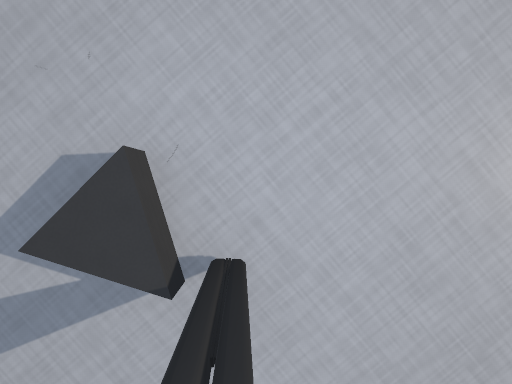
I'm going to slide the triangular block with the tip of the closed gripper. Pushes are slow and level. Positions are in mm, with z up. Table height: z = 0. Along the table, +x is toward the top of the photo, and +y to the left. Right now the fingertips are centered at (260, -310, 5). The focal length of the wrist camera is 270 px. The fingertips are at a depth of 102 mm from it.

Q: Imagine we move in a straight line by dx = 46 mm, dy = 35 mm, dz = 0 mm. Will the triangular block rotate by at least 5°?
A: Yes

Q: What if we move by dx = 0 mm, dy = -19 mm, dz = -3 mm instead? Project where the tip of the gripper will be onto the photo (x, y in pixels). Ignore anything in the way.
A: (279, 260)

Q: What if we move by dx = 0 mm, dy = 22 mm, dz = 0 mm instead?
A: (170, 262)
